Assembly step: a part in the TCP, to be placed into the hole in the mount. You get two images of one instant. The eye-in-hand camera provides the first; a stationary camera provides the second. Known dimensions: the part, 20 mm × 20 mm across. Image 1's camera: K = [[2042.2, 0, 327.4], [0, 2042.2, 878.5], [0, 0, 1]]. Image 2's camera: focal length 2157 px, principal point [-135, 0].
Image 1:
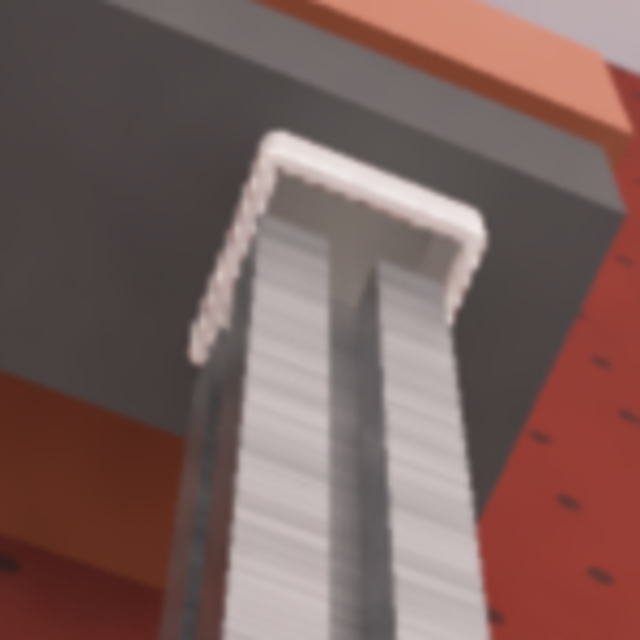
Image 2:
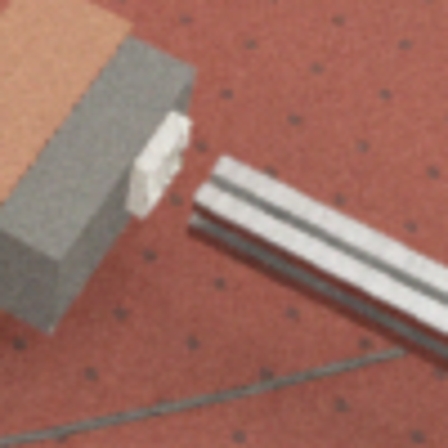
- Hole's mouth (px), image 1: [335, 299]
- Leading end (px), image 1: [317, 337]
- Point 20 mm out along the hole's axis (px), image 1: [335, 370]
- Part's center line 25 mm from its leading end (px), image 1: [315, 436]
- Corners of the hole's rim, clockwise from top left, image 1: [279, 172], [462, 246], [387, 418], [211, 351]
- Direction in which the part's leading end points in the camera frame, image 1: [0.00, -0.59, 0.81]
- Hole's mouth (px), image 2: [166, 169]
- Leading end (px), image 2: [204, 194]
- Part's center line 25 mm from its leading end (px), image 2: [275, 231]
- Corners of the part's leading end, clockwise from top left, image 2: [223, 155], [214, 191], [185, 234], [193, 198]
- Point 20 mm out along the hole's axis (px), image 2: [222, 198]
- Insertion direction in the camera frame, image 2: [-0.83, -0.43, 0.34]
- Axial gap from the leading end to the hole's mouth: 14.7 mm
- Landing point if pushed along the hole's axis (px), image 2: [163, 173]
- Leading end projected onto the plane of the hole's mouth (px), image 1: [317, 287]
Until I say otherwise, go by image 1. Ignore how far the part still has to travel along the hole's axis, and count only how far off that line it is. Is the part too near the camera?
Yes
